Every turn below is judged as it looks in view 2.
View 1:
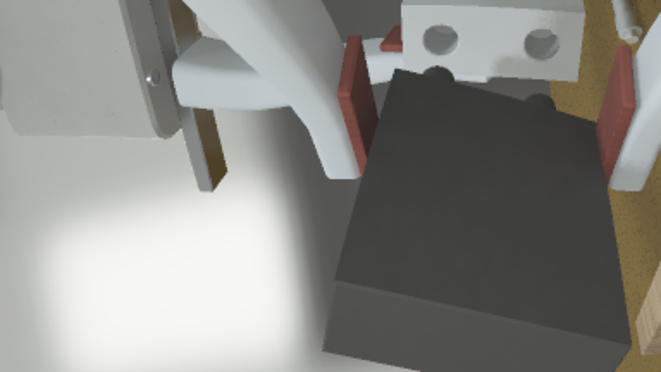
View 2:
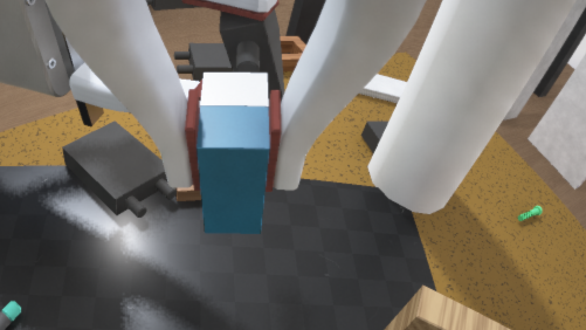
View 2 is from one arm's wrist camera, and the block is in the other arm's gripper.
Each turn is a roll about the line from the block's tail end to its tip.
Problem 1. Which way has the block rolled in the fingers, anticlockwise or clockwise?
anticlockwise
